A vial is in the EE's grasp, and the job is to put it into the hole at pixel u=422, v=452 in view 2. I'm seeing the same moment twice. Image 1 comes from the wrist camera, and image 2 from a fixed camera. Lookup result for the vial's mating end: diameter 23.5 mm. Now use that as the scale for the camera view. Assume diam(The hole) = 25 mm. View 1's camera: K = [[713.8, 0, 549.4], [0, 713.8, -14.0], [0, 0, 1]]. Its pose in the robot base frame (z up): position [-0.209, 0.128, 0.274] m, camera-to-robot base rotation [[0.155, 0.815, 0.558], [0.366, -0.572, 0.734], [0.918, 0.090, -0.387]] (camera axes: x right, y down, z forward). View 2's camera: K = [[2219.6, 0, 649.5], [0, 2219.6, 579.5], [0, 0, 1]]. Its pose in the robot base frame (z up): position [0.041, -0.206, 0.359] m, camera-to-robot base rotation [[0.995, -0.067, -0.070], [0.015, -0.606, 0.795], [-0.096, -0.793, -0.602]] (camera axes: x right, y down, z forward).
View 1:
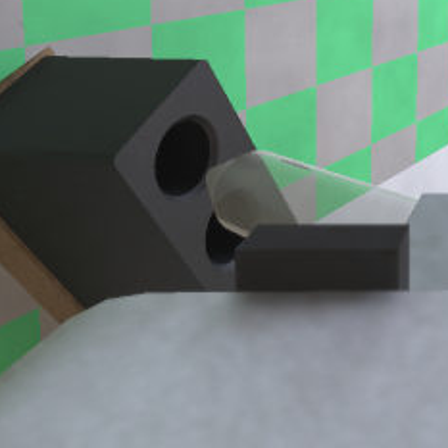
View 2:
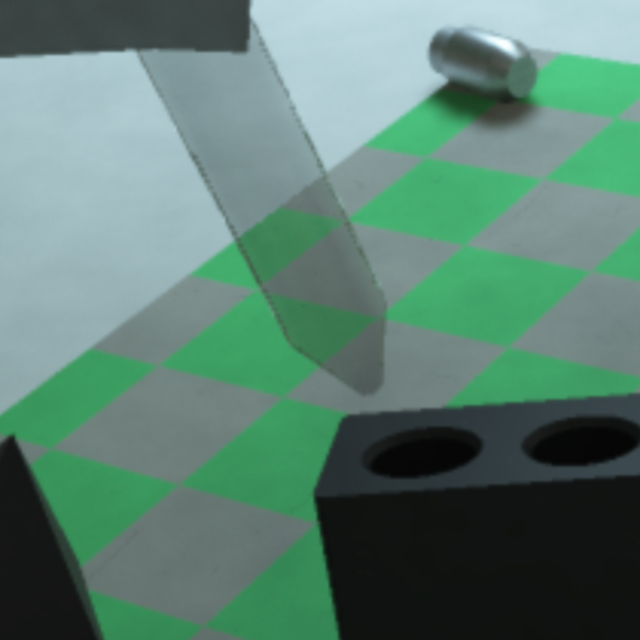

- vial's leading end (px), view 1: (214, 176)
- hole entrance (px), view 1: (188, 158)
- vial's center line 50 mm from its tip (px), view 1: (311, 214)
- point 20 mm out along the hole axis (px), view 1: (239, 161)
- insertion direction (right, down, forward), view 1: [-0.97, 0.01, 0.26]
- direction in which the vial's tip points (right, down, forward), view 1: [-0.80, -0.04, 0.60]
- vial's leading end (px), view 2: (370, 386)
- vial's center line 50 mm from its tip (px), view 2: (285, 215)
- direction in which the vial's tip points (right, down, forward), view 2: [0.27, 0.65, 0.71]
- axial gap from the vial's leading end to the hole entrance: 22.4 mm
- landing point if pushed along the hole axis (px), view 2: (384, 475)
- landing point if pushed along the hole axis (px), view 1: (155, 172)
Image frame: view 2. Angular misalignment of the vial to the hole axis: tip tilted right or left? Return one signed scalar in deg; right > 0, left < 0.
13.5
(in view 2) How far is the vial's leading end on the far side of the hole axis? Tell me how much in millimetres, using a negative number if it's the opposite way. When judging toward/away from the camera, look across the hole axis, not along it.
-10.5
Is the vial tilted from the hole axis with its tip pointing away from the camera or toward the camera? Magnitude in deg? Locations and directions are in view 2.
away, 17.4°
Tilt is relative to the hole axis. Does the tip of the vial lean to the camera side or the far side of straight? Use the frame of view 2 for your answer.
It leans to the far side, by 17.4°.
